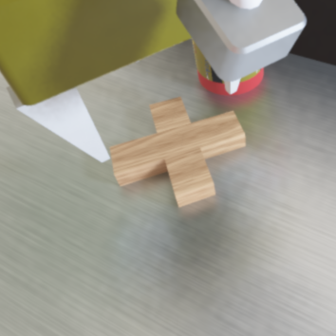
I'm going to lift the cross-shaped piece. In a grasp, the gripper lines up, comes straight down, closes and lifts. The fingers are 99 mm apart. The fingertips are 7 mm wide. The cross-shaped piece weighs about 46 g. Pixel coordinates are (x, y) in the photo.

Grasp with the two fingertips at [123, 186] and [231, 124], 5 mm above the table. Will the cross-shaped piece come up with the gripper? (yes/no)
no
